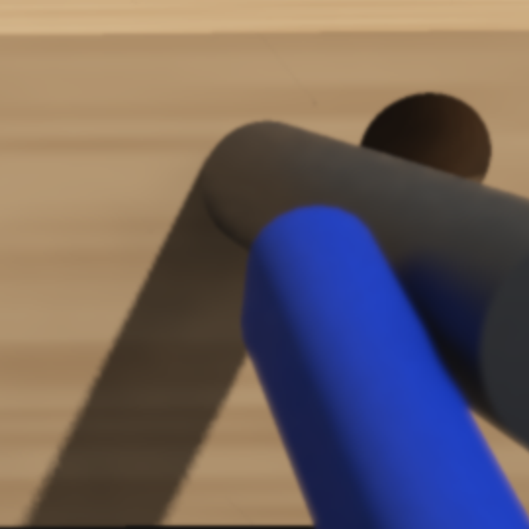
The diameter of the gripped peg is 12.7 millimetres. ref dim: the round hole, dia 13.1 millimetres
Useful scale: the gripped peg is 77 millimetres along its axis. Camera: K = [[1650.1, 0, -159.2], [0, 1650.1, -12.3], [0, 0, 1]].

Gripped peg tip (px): (267, 185)
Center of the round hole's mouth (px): (424, 155)
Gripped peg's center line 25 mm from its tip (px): (335, 219)
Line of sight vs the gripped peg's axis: 14 degrees
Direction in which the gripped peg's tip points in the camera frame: [0.03, 0.01, 1.00]
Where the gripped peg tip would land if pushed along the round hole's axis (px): (263, 179)

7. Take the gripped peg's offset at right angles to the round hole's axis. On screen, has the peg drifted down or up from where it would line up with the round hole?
Down

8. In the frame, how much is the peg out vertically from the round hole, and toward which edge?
3 mm, toward the bottom edge

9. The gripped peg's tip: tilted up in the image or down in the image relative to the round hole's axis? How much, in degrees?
14 degrees down
